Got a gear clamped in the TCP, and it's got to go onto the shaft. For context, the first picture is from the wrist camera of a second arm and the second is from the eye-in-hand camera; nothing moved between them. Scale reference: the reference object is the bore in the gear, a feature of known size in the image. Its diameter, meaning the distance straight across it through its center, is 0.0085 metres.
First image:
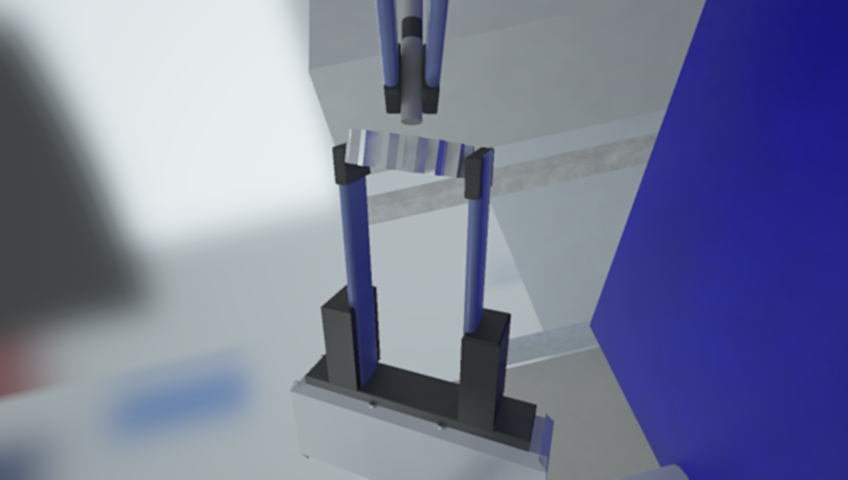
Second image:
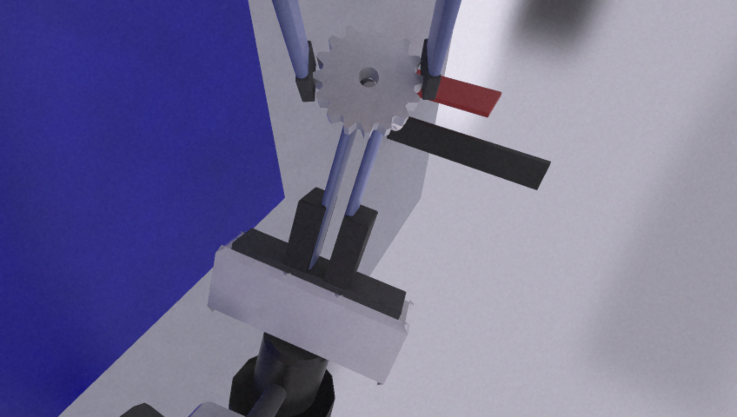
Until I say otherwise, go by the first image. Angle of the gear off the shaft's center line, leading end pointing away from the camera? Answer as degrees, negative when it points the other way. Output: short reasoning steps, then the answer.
If it were straight, the gear would be seen about 74° from end-on
It's seen about 87° from end-on
Its tail end leans 87 - 74 = 13° away from the camera, so its leading end points toward the camera
Answer: -13

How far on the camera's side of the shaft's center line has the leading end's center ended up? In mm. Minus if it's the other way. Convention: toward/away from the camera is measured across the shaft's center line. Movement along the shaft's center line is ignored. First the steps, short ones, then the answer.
The first image: leading end at (412, 138), shaft at (411, 122)
The second image: leading end at (367, 87), shaft at (370, 90)
Let g be the gap along the axis, d the offset away from the first image's camera, and s the offset to the right in the first image
s ≈ 0.2 mm
In the first image it looks 5.8 mm out along the axis: 0.95 g + 0.31 d = 5.8
In the second image it looks 0.0 mm across the axis (right is positive): 0.86 d - 0.5 s = 0.0
Solving: g = 6.1 mm, d = 0.1 mm
Answer: -0.1
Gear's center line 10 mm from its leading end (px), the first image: (408, 166)
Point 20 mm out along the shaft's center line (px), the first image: (411, 176)
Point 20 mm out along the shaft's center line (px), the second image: (362, 81)
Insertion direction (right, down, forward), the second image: [0.15, -0.13, 0.98]
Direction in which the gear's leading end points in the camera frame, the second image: [-0.04, 0.04, 1.00]
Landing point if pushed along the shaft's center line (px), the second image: (369, 90)
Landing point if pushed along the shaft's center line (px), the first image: (412, 122)
